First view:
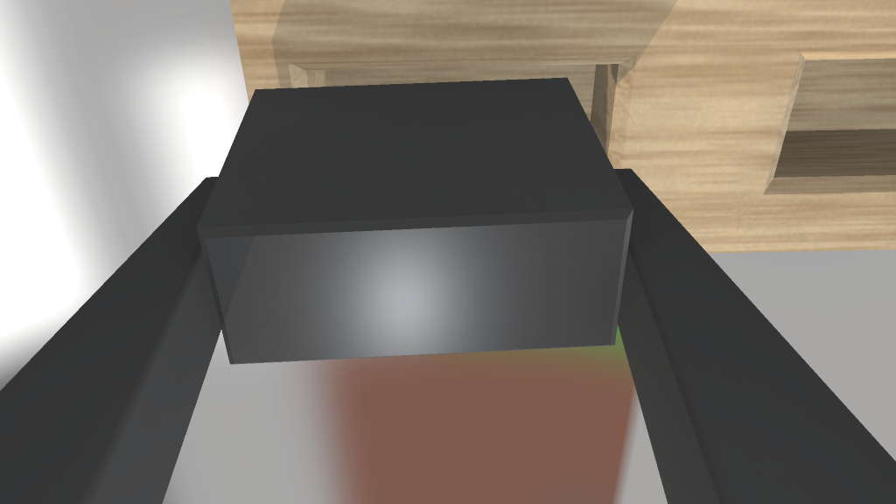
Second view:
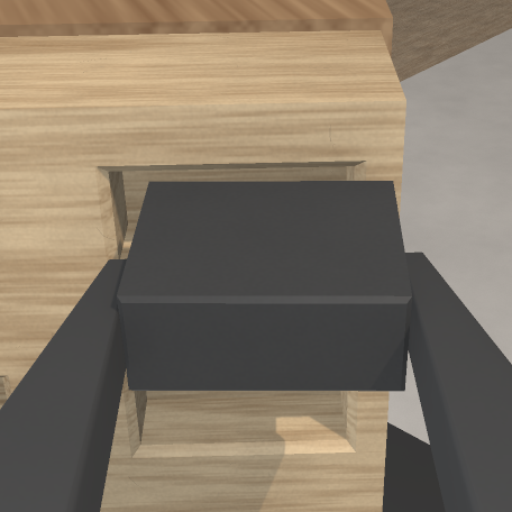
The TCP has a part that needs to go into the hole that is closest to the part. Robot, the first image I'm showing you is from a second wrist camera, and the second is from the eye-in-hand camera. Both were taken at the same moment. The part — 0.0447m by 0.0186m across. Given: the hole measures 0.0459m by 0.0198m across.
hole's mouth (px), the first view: (463, 134)
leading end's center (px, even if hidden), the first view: (415, 140)
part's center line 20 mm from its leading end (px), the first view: (417, 207)
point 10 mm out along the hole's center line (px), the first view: (464, 166)
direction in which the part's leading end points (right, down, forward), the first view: [-0.05, -0.56, 0.83]
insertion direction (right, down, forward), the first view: [-0.01, -0.59, 0.81]
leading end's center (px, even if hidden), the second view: (271, 222)
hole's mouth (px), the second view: (233, 220)
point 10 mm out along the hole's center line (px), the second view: (232, 246)
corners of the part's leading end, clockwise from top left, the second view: (154, 183), (388, 182), (383, 260), (161, 260)
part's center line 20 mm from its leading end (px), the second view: (268, 281)
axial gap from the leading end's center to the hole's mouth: 1 mm
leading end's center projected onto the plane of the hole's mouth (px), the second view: (271, 219)
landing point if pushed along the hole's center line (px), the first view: (415, 135)
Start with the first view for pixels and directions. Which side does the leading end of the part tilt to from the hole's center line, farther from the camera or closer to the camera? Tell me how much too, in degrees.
2.0° farther
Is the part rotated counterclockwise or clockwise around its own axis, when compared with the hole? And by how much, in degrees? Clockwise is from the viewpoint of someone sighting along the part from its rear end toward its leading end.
0.0°
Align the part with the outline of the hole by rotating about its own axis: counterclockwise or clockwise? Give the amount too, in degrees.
0.0°
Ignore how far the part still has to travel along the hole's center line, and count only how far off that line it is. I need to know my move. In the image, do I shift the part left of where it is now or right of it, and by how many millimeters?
Right of it, 7 mm
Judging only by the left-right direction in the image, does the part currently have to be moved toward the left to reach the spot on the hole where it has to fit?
No
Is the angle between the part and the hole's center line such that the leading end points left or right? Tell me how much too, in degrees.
2.5° left
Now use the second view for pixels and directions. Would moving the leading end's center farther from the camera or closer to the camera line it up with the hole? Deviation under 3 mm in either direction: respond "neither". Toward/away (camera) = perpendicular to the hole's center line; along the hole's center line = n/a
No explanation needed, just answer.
neither
